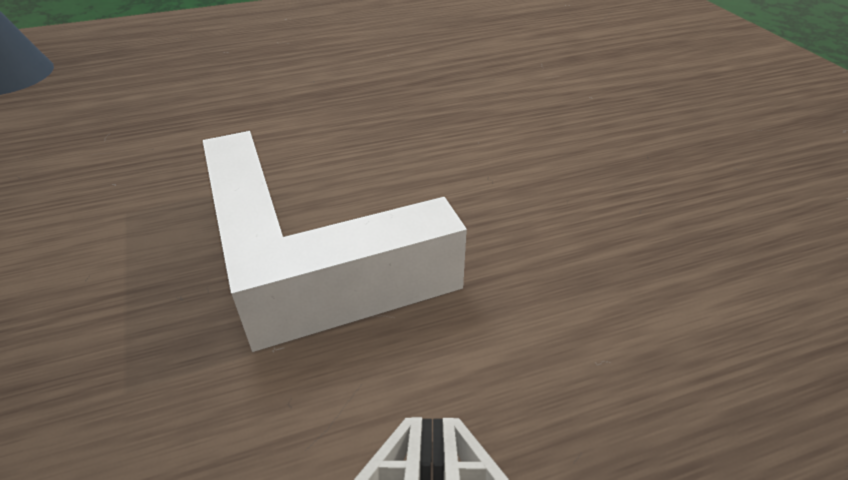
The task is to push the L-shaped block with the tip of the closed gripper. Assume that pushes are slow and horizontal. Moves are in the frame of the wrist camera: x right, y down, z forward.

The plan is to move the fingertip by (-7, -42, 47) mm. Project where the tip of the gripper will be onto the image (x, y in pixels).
(408, 249)

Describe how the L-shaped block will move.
It slides, and turns counterclockwise by about 10° (seen from above).

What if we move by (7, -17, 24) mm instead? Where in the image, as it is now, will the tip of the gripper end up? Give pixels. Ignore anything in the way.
(456, 339)

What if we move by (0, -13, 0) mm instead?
(432, 374)
